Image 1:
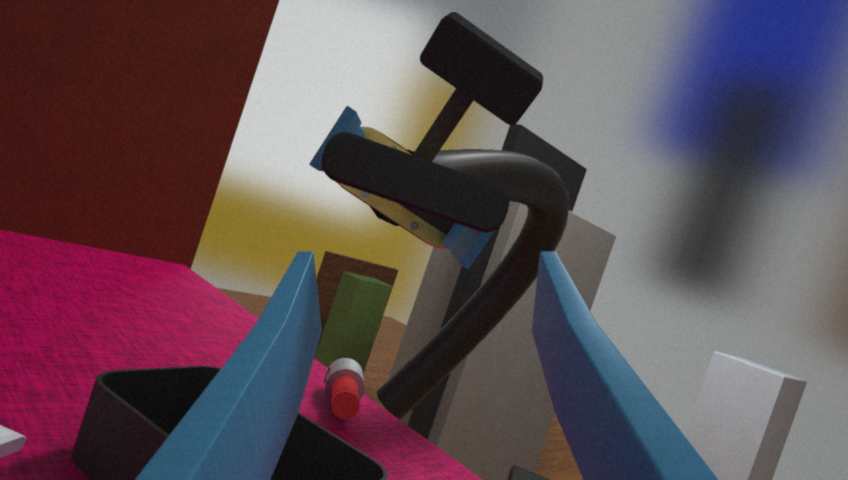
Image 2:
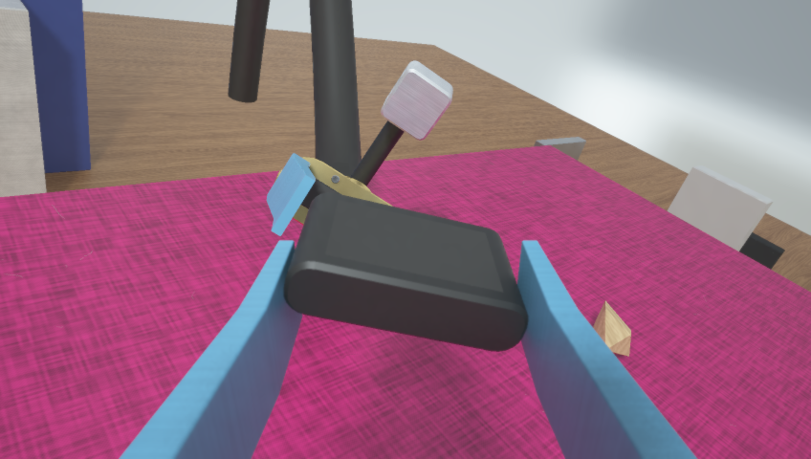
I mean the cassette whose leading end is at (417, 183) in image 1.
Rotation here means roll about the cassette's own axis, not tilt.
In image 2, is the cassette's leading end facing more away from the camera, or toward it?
Away

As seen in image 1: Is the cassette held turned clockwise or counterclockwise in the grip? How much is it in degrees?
Counterclockwise, 15°

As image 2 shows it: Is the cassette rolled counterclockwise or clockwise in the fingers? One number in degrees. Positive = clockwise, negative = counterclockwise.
15
